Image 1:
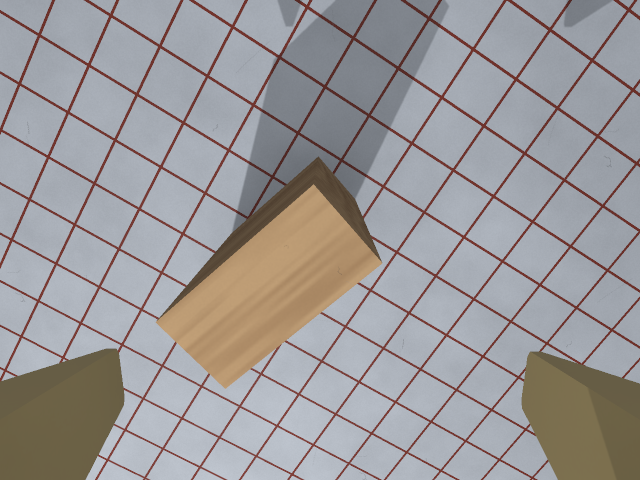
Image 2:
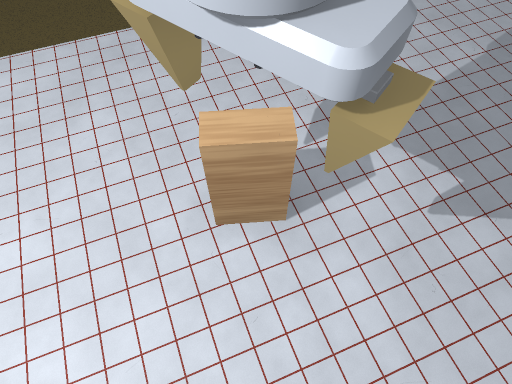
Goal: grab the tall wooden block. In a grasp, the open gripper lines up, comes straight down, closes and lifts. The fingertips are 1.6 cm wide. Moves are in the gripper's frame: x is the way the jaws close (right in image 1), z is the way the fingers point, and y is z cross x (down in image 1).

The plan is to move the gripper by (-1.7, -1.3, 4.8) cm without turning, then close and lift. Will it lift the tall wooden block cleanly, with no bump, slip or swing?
Yes.
